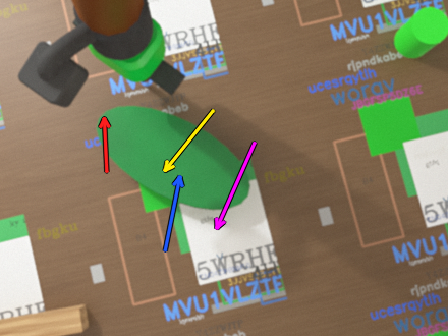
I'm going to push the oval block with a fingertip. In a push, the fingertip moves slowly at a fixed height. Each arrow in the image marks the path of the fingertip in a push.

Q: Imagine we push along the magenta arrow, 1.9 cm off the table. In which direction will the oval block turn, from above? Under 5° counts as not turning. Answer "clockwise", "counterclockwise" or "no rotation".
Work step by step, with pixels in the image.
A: The push goes from (254, 142) to (216, 227).
In the image, it goes mostly down.
The center of mass is at (173, 158).
The push's line passes right of the center of mass.
Pushing down, right of the center of mass, turns it clockwise.
Answer: clockwise
